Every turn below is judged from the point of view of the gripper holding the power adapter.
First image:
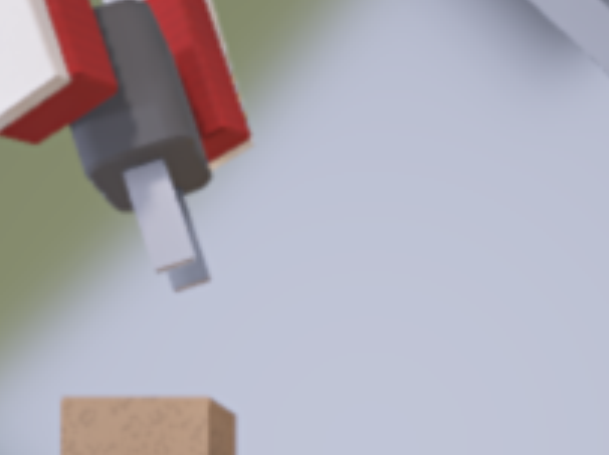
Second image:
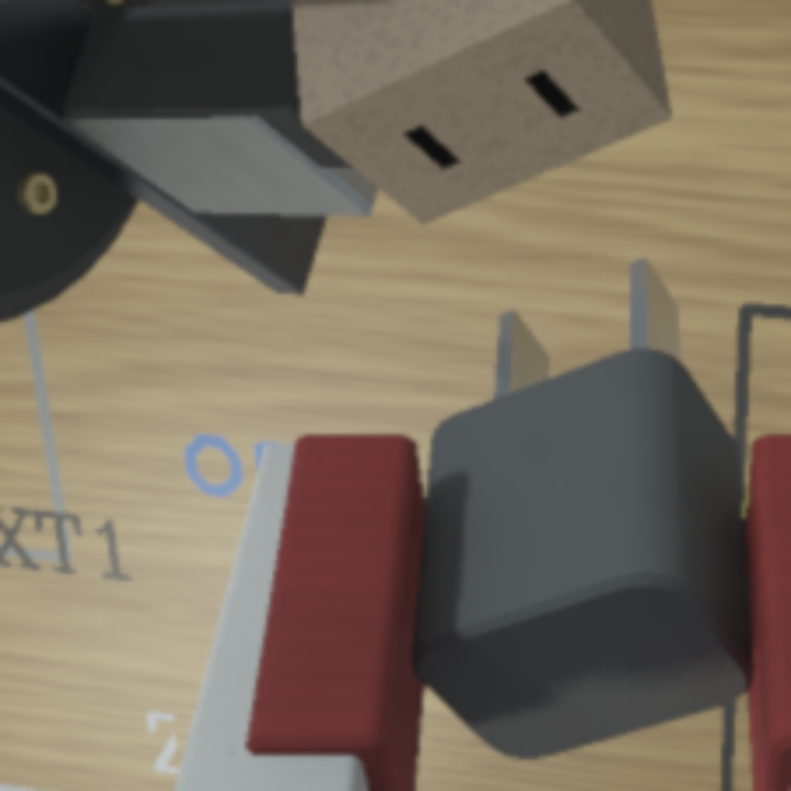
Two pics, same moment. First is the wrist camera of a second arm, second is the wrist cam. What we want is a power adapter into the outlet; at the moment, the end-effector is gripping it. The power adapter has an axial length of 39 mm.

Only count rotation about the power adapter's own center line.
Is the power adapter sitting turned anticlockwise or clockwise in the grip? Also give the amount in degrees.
Anticlockwise, 27°

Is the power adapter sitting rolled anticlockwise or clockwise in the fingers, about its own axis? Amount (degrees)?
Anticlockwise, 27°
